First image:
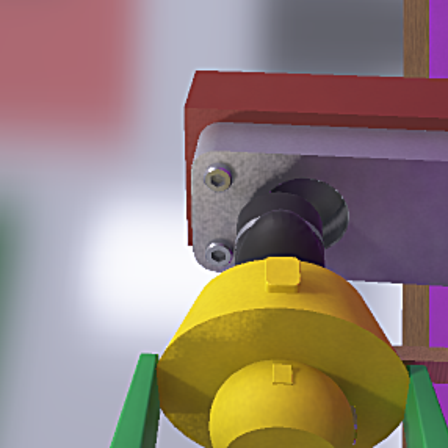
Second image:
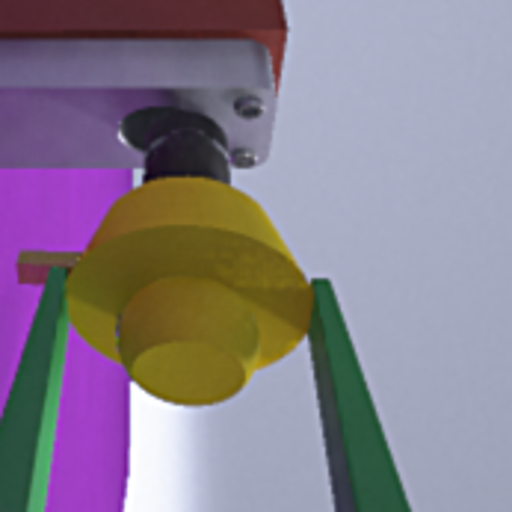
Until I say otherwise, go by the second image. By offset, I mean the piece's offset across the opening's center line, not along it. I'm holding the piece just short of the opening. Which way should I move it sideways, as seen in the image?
Left.

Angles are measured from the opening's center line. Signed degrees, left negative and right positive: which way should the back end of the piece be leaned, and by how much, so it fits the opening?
+1.7°

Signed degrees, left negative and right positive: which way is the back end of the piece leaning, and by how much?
-1.7°

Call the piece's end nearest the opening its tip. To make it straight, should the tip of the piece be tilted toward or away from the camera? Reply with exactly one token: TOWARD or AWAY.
TOWARD
